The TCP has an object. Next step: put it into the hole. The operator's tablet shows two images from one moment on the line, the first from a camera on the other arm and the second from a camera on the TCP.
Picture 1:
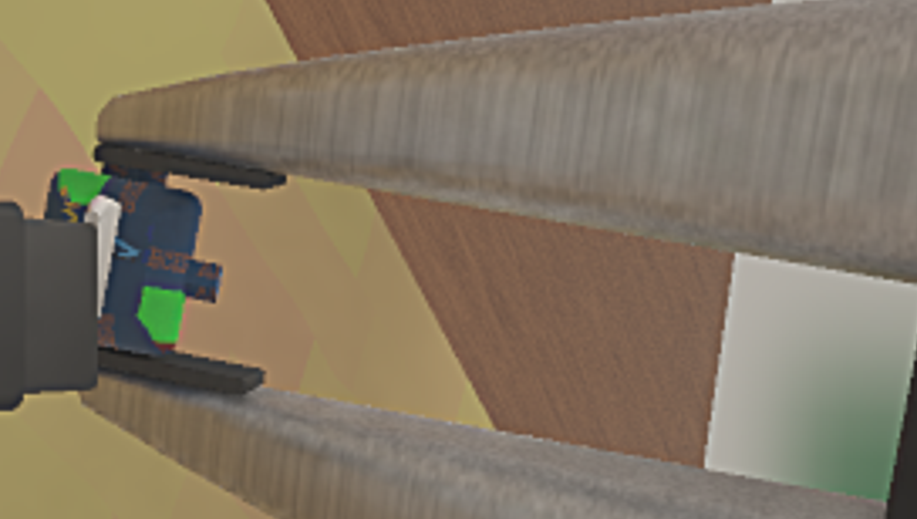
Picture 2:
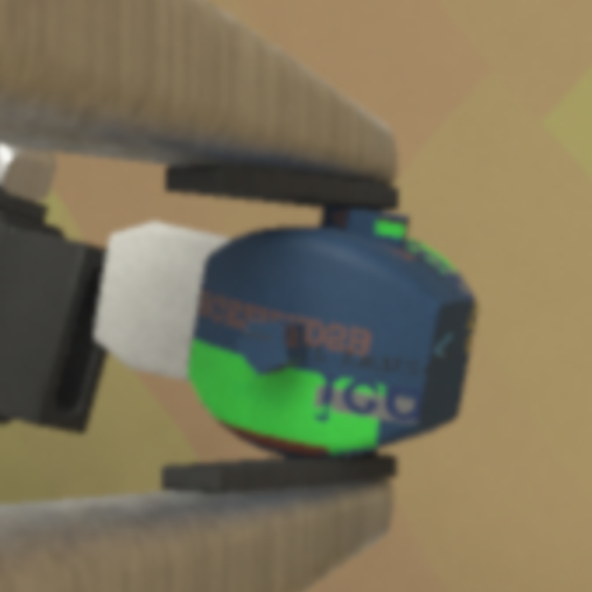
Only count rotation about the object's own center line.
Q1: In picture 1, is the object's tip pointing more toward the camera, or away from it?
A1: toward
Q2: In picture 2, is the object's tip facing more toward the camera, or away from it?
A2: away
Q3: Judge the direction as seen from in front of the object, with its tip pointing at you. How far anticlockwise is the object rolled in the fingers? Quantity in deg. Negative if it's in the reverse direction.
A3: -4
